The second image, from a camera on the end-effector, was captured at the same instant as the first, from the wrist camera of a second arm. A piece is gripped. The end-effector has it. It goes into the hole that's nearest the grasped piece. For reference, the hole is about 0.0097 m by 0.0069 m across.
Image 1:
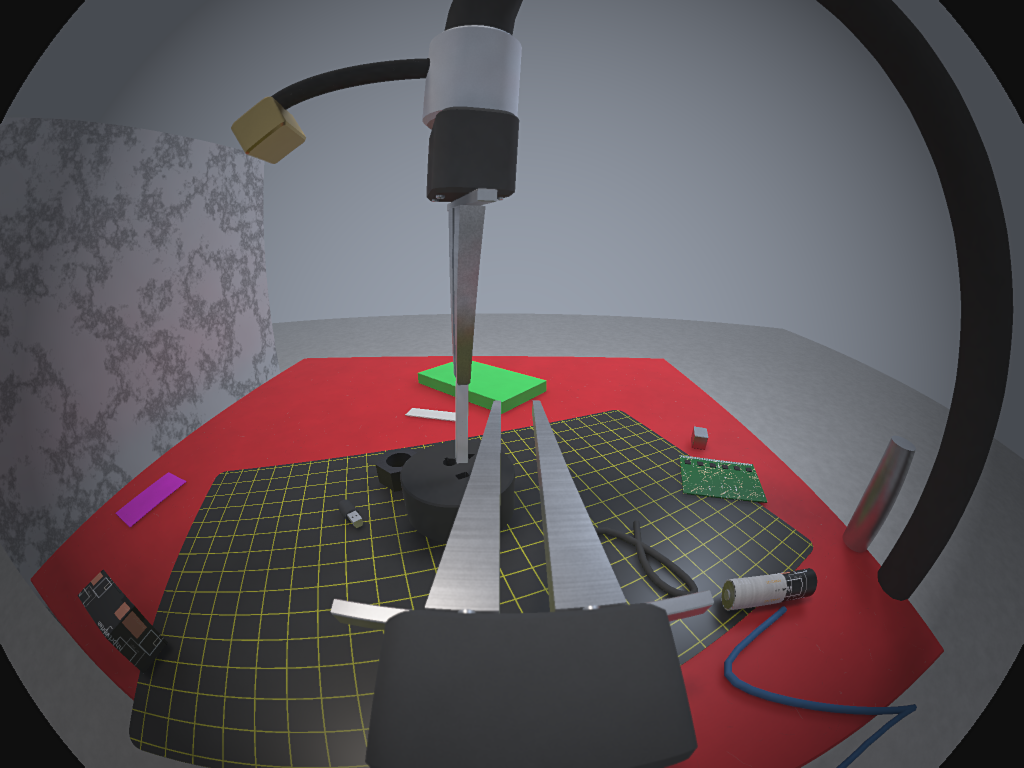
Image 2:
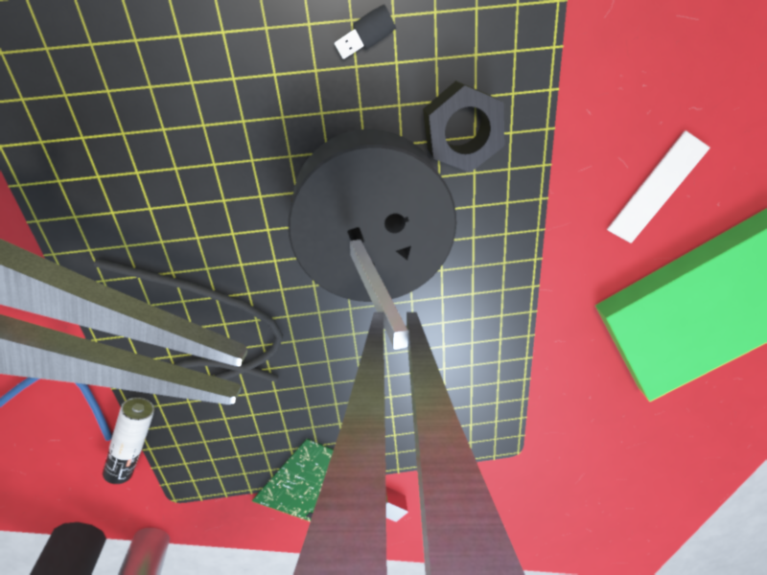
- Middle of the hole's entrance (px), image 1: (462, 475)
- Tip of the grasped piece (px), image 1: (461, 461)
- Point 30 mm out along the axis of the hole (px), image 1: (459, 441)
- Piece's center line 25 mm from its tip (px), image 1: (461, 429)
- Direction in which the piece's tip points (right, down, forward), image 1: [-0.03, 0.99, 0.15]
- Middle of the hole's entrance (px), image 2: (356, 236)
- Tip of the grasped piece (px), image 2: (355, 247)
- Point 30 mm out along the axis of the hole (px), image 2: (358, 262)
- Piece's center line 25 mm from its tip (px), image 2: (368, 274)
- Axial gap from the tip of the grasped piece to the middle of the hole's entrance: 13 mm
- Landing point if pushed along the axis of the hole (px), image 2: (354, 237)
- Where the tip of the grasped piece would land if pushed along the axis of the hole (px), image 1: (463, 475)
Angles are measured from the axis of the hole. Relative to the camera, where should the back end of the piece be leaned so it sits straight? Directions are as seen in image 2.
Toward the camera
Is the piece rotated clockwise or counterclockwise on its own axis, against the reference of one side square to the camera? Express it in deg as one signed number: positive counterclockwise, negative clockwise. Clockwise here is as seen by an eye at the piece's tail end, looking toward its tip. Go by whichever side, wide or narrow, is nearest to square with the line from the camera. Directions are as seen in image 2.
-22
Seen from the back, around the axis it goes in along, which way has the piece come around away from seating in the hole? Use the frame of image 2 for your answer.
Clockwise
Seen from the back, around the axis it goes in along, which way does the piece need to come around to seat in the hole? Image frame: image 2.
Counterclockwise
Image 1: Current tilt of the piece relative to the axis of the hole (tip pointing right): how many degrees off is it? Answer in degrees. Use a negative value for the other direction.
-4
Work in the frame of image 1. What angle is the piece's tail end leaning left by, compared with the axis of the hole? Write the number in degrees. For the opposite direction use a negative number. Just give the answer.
-4
